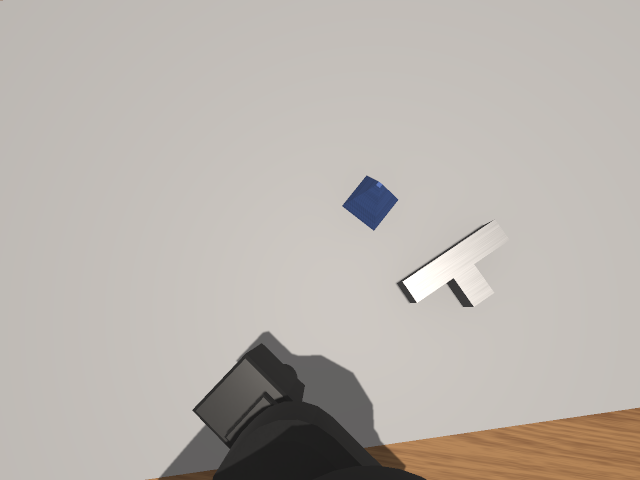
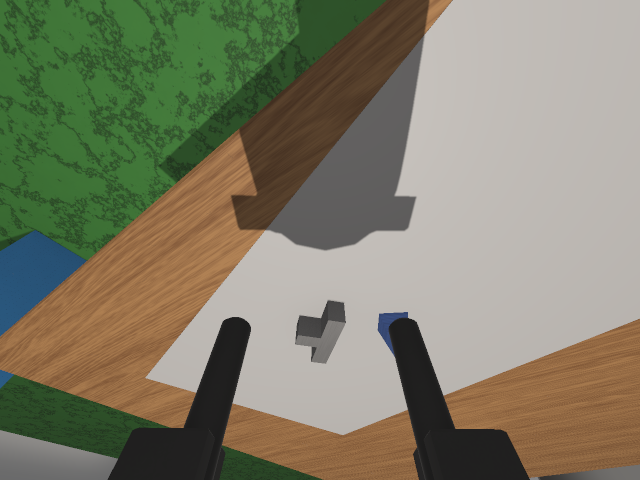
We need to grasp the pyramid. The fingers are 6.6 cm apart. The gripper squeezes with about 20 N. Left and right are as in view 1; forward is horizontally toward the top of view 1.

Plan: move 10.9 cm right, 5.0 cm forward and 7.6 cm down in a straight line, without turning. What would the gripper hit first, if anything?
The T-shaped steel block
